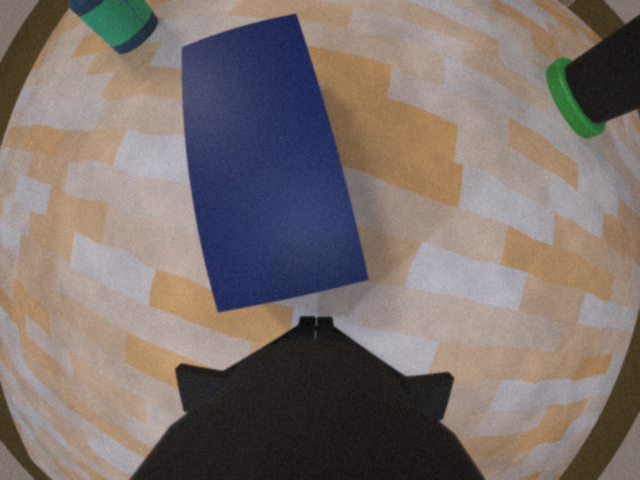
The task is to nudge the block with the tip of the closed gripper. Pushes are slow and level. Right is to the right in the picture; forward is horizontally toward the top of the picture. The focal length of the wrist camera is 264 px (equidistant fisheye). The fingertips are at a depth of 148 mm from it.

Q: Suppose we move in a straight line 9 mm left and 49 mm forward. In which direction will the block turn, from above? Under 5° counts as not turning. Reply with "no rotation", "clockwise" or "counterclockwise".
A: no rotation

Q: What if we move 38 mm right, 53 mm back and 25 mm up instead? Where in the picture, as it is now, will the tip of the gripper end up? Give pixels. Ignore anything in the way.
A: (383, 422)

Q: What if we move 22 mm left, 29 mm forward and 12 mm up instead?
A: (273, 283)

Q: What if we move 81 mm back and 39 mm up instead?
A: (316, 472)
